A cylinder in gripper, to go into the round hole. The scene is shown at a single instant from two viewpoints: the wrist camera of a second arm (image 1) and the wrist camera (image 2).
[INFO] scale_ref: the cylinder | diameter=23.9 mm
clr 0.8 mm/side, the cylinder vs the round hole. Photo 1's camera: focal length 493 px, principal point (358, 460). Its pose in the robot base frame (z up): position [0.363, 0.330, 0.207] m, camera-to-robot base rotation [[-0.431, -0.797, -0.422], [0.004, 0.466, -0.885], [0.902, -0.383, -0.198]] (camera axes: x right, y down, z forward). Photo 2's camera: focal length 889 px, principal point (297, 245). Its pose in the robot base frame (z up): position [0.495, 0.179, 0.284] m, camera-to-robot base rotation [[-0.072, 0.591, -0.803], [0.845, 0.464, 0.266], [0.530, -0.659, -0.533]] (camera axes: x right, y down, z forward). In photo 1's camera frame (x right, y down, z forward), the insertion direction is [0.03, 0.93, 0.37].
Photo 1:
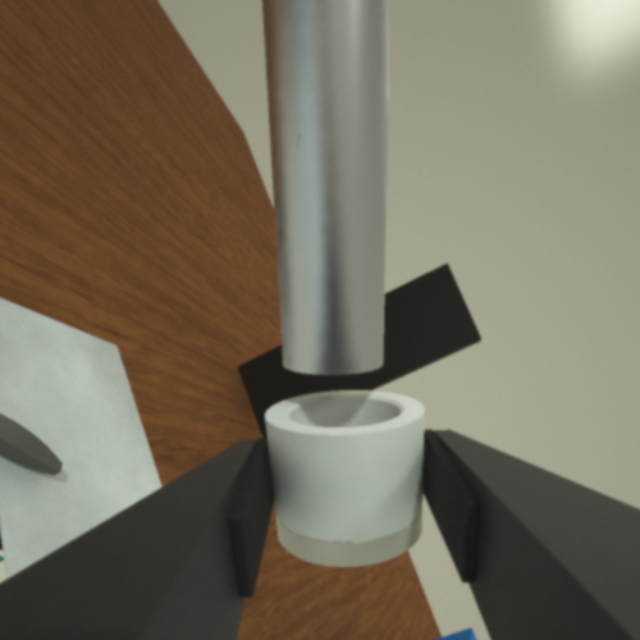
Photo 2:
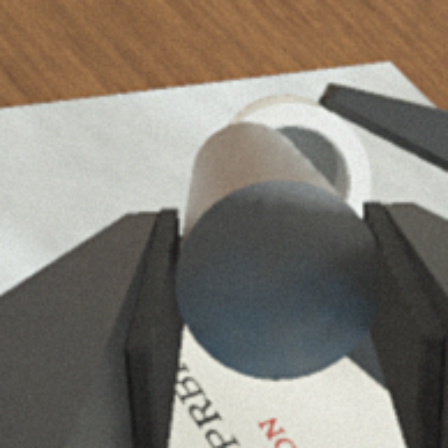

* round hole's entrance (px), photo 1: (344, 409)
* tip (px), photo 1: (333, 363)
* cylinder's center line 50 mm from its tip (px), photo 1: (328, 115)
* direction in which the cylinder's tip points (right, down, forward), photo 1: [0.00, 0.92, 0.39]
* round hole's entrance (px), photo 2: (291, 183)
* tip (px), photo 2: (247, 177)
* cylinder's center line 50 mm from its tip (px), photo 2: (260, 219)
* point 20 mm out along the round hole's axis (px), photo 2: (296, 199)
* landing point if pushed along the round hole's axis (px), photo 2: (247, 171)
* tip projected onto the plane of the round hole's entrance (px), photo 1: (335, 398)
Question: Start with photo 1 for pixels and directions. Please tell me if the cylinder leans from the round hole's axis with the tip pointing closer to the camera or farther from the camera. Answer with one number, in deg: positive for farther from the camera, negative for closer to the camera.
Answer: 1
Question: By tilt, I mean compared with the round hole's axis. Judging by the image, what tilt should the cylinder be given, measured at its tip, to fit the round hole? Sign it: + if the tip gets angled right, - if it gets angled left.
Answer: 2°
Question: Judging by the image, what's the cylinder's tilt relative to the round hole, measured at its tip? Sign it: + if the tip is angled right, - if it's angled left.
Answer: -2°
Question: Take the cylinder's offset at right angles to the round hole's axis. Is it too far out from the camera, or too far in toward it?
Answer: Too far out from the camera, 10 mm.
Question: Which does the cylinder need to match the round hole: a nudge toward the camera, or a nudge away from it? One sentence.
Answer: It needs a nudge toward the camera.
